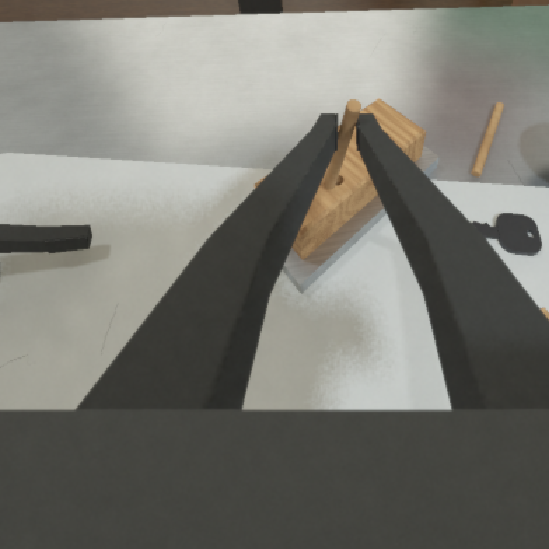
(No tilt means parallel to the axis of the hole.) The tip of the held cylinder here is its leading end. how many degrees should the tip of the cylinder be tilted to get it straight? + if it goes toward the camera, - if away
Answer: +10°
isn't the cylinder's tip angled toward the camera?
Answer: no
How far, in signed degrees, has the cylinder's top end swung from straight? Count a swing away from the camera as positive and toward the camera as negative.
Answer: -10°
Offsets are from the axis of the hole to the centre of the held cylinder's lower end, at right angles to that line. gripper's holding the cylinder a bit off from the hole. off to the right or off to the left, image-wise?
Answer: to the left
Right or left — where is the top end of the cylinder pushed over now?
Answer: It is pushed over to the right.
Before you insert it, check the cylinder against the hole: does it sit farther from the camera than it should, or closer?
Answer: Closer
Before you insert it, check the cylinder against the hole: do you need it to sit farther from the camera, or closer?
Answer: Farther
